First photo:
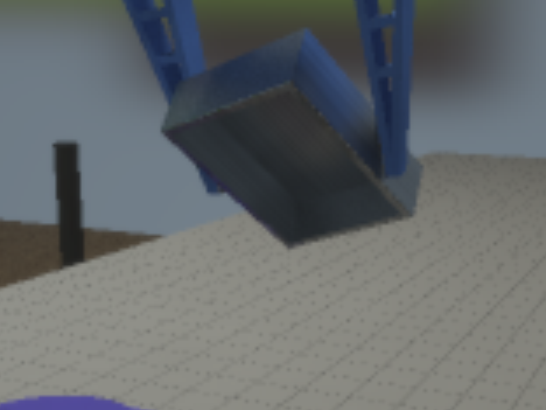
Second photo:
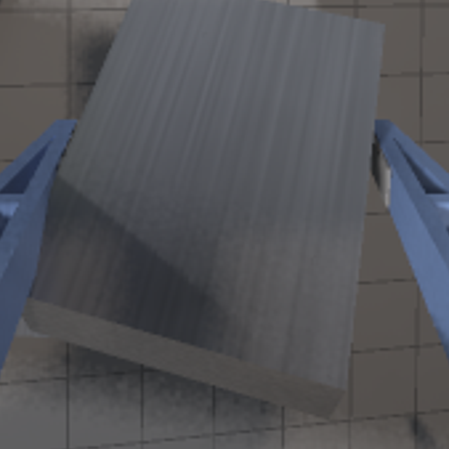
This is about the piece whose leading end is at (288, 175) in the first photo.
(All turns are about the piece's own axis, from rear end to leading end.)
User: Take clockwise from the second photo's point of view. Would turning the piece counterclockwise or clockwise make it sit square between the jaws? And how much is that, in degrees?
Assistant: counterclockwise, 14°
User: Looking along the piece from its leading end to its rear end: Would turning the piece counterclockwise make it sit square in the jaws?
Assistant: no
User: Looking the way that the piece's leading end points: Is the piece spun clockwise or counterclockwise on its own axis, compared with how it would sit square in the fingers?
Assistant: clockwise
